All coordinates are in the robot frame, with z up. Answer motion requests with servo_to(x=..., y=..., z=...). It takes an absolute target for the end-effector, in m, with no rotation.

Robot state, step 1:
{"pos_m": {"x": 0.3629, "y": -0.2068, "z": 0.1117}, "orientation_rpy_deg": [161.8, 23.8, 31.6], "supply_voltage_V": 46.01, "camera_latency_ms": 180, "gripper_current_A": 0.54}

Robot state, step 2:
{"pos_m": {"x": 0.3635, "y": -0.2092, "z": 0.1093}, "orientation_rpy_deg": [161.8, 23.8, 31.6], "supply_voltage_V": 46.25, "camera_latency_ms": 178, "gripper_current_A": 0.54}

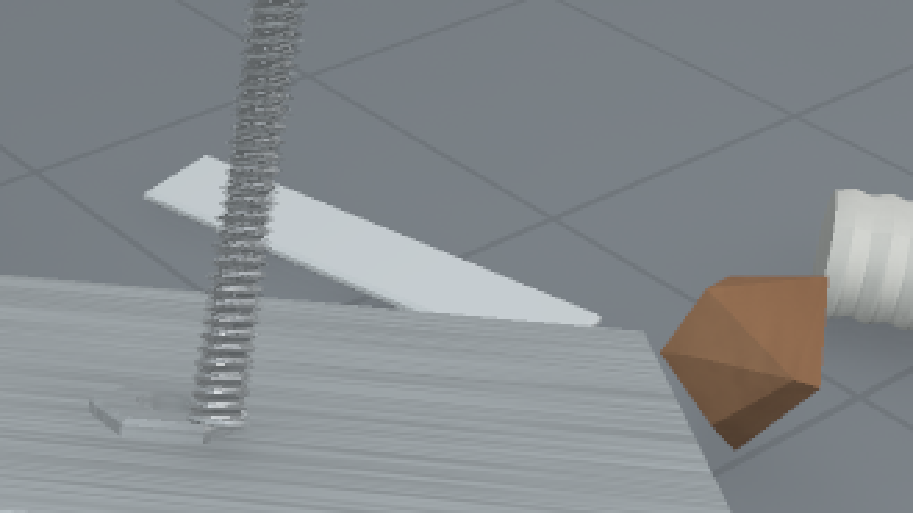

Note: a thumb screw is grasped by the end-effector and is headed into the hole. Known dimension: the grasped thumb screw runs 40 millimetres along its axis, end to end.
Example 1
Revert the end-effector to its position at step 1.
servo_to(x=0.3629, y=-0.2068, z=0.1117)
